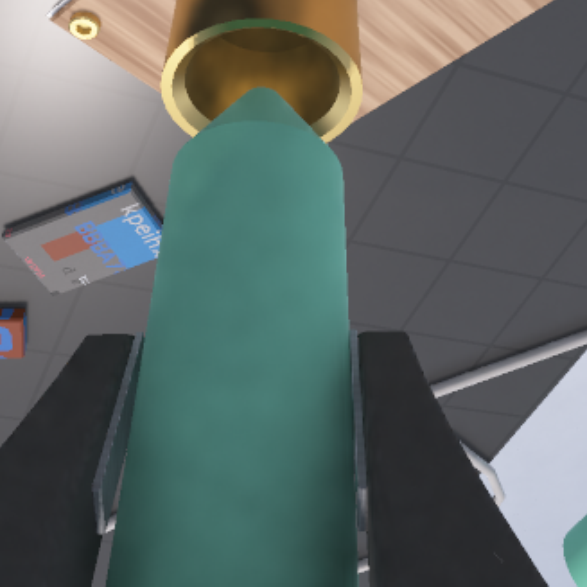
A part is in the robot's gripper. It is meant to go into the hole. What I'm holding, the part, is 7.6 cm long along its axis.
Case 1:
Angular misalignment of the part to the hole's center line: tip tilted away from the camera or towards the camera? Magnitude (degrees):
0.0°
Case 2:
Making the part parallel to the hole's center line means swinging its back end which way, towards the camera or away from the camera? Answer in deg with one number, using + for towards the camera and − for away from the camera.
0.0
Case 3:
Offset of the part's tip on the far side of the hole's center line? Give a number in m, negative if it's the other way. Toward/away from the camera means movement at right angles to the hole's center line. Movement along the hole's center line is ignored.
0.0000
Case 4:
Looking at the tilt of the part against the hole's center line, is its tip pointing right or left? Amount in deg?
0.0°
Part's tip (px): (262, 100)
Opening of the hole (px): (262, 93)
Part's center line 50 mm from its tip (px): (244, 395)
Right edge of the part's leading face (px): (281, 101)
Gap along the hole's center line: 0.0017 m
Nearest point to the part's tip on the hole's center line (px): (261, 100)
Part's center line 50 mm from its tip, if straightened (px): (244, 395)
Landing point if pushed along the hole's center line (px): (262, 93)
